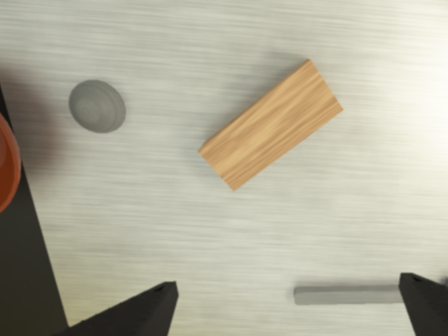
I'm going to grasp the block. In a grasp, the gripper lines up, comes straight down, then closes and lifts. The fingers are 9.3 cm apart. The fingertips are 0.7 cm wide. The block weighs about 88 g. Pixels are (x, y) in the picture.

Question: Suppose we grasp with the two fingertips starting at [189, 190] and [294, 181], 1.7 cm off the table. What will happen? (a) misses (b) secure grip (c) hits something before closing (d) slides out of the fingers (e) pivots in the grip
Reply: d
